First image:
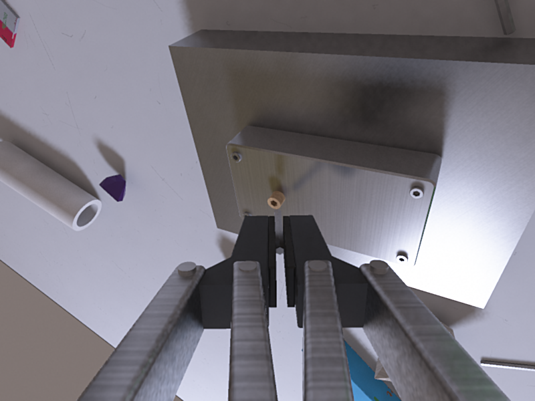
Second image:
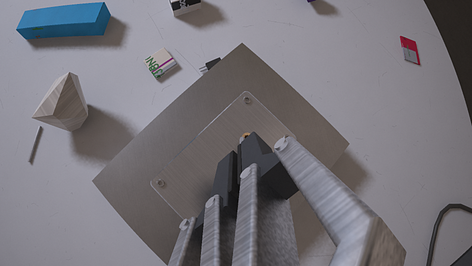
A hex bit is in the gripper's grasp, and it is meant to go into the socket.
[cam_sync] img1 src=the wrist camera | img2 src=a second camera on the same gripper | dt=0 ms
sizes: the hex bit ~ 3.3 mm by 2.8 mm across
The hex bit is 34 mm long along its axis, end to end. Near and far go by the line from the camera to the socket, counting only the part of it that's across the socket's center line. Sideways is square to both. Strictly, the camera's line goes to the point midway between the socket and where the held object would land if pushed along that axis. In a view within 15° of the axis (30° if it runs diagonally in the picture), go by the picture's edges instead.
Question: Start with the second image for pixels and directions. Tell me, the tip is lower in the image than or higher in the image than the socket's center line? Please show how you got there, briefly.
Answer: Tip at [242, 139], socket at [247, 137]
Gap along the axis ≈ 3.4 mm
Pushed straight in, it lands at [241, 140]
Its miss has a component of 2.7 px down in the image
Scale that way ≈ 1.69 px/mm
Offset = 2.7 / 1.69 = 1.6 mm
So: Lower
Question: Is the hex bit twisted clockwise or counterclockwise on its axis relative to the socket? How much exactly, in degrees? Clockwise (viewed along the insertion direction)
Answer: Unclear from this view: probably between 14° clockwise and 28° counterclockwise. I'd look again from closer, or from another side.
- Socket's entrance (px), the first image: [273, 203]
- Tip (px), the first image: [277, 212]
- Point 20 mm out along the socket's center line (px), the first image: [251, 234]
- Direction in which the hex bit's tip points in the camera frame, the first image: [0.01, -0.35, 0.94]
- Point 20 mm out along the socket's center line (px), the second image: [251, 129]
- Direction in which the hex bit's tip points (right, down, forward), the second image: [0.01, -0.35, 0.94]
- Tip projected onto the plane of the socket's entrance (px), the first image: [281, 207]
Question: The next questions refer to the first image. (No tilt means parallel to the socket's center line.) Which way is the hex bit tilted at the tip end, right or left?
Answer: Left
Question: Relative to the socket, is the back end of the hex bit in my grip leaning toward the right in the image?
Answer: Yes
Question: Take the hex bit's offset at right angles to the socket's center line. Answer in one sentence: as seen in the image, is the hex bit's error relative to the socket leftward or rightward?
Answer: Its error is rightward.
